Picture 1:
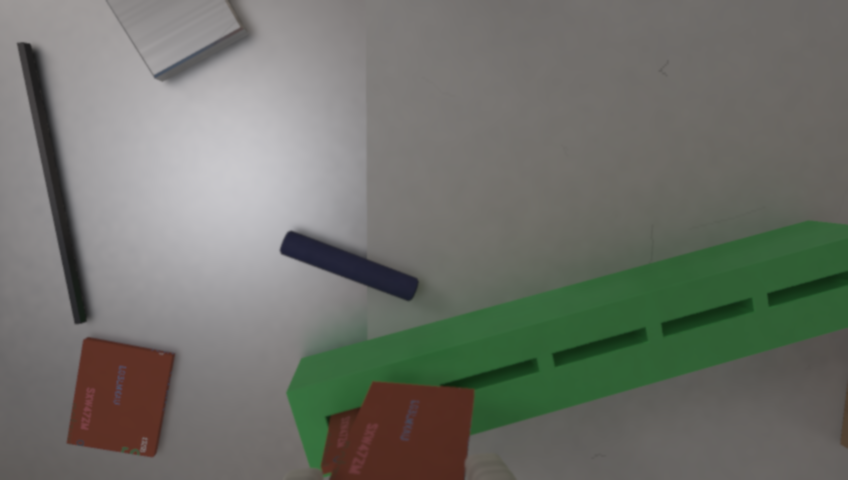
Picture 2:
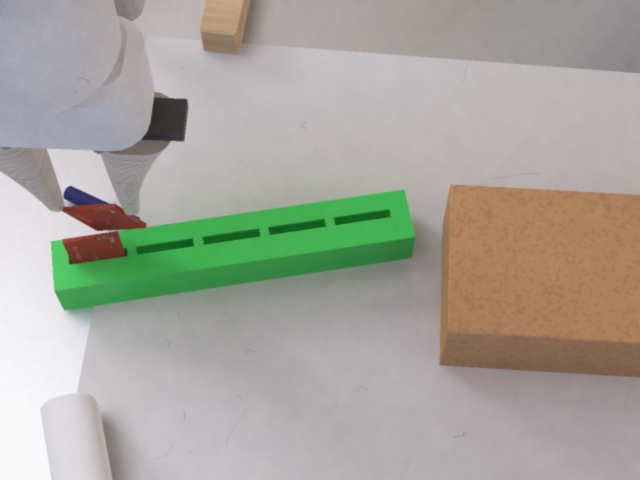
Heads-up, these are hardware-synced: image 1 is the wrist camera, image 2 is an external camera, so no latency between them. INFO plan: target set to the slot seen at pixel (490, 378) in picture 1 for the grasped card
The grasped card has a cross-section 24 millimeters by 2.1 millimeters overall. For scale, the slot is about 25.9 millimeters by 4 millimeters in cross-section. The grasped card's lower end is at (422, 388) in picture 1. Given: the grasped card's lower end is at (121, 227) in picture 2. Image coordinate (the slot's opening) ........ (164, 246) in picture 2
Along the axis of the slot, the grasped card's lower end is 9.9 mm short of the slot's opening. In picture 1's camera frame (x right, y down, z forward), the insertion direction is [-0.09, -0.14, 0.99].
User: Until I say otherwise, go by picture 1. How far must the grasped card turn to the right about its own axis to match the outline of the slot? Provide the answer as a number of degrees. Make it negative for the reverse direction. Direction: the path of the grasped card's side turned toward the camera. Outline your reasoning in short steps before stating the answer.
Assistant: Across its leading end, its midline runs from (373, 384) to (474, 392)
Matched to the slot, that would run from (375, 393) to (473, 383)
So it's rolled about 12° to the right
Final answer: -12
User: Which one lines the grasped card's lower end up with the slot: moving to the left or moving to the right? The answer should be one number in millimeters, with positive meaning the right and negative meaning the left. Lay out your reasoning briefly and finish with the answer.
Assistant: Leading end at (422, 388), slot at (490, 378)
Gap along the axis ≈ 9.9 mm
Pushed straight in, it lands at (419, 370)
Its miss has a component of 64.2 px to the left
Scale that way ≈ 3.91 px/mm
Offset = 64.2 / 3.91 = 16.4 mm
Final answer: 16.4
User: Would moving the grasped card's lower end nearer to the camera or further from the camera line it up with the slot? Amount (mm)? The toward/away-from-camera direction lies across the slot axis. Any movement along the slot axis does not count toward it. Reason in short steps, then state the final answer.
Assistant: Picture 1: leading end at (422, 388), slot at (490, 378)
Picture 2: leading end at (121, 227), slot at (164, 246)
Let g be the gap along the axis, d the offset away from picture 1's camera, and s the offset to the right in picture 1
s ≈ -16.4 mm
In picture 1 it looks -5.2 mm out along the axis: 0.47 g + 0.88 d + 0.12 s = -5.2
In picture 2 it looks 13.1 mm out along the axis: 0.46 g - 0.89 d - 0.04 s = 13.1
Solving: g = 9.8 mm, d = -8.9 mm
Final answer: Further, 8.9 mm
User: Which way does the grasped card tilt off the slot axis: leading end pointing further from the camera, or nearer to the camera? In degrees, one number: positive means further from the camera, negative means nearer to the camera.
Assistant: -7
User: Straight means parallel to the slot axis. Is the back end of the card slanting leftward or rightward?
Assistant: It slants leftward.
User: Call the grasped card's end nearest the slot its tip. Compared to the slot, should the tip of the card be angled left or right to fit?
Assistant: Left.
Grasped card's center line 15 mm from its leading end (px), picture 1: (409, 435)
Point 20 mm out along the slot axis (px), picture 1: (512, 418)
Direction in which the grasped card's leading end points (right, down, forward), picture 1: [0.18, -0.34, 0.92]
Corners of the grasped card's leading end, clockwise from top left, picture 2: (97, 226), (146, 223), (146, 228), (97, 231)
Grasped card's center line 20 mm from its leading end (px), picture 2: (101, 215)
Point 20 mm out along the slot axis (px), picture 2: (159, 225)
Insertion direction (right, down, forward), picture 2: [0.00, 0.45, 0.89]
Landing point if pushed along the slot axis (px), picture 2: (125, 237)
